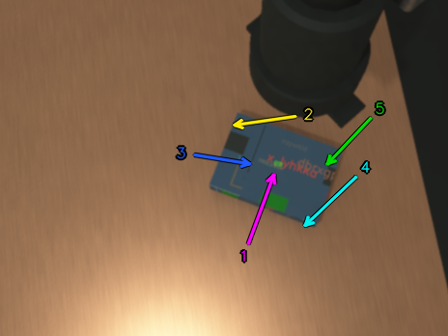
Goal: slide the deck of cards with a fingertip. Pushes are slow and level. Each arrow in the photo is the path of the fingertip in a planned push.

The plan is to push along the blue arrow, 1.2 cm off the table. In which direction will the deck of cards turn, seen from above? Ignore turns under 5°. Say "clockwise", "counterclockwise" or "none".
none
